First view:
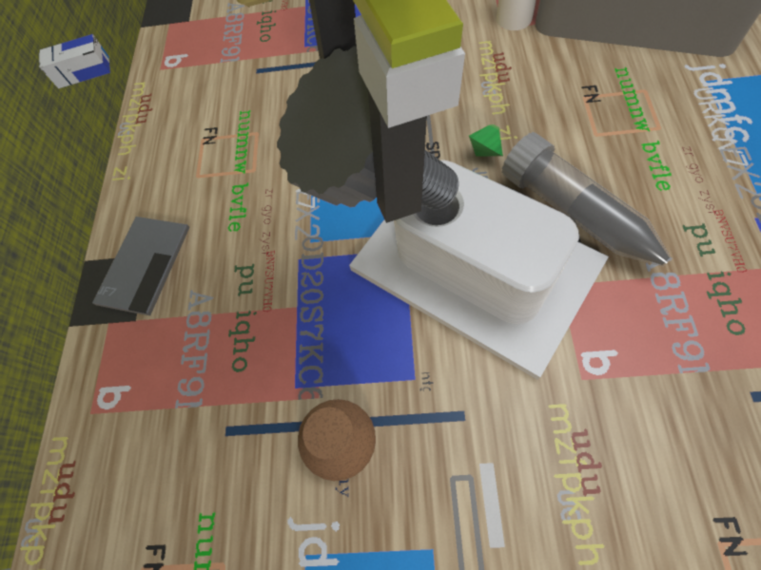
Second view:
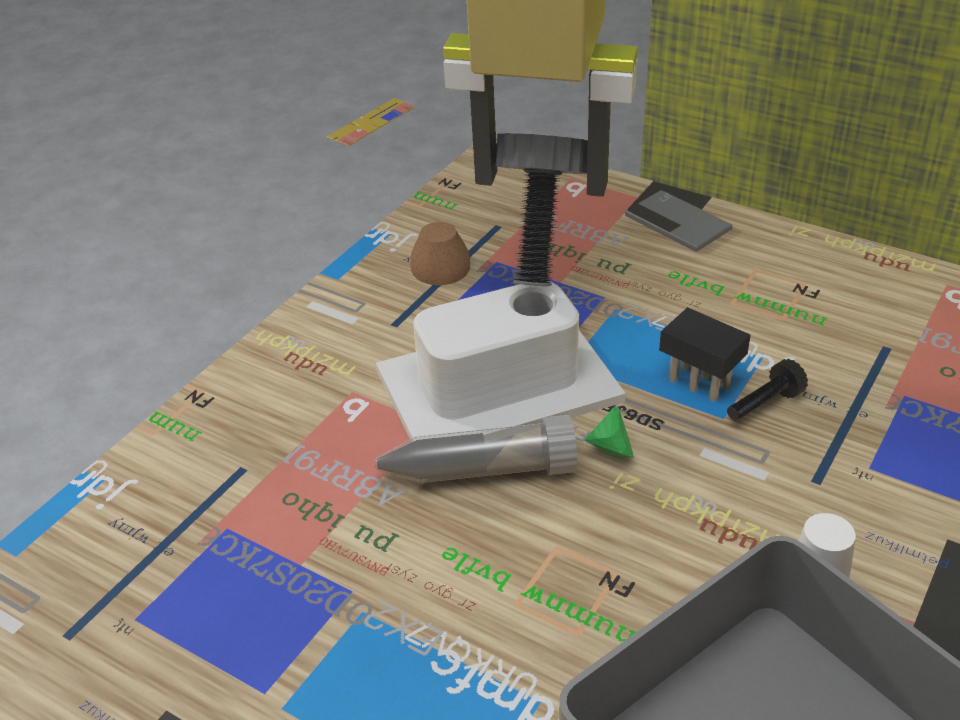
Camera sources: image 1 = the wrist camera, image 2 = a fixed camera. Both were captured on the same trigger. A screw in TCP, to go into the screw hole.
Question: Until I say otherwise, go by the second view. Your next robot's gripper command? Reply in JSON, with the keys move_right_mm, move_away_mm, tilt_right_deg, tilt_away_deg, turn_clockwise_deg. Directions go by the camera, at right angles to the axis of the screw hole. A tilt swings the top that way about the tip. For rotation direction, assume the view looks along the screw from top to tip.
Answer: {"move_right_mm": 0.2, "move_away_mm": 1.0, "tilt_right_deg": -5, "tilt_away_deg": -33, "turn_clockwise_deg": 0}
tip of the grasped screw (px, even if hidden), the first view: (439, 188)
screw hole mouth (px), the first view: (437, 204)
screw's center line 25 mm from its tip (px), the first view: (408, 169)
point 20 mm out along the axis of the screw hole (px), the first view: (437, 176)
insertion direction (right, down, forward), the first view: [0.10, 0.42, 0.90]
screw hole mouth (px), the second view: (533, 301)
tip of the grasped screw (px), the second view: (532, 284)
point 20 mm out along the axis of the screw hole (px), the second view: (533, 269)
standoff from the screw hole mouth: 11.5 mm
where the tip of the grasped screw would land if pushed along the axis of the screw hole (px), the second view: (532, 302)
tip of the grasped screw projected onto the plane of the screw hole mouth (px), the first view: (439, 203)
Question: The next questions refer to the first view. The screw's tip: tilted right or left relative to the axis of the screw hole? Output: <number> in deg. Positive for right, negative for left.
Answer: 29
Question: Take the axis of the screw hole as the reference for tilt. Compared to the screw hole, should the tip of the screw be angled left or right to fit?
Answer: Left.
